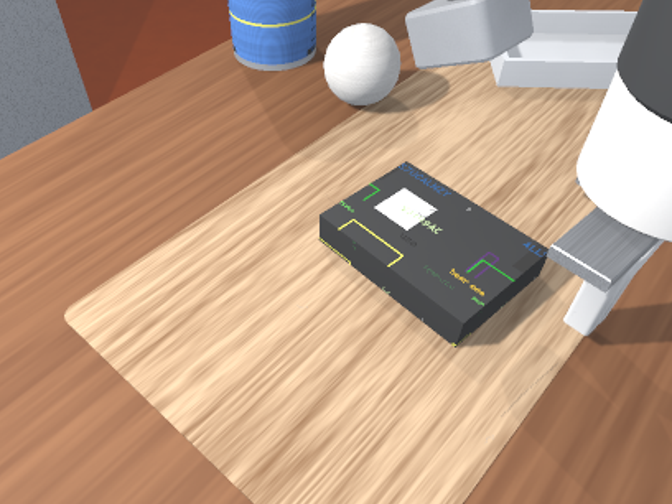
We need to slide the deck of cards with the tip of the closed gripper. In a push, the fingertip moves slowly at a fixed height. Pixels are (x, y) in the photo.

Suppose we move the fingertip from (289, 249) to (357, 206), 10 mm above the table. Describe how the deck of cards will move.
It slides, and turns clockwise by about 25° (seen from above).
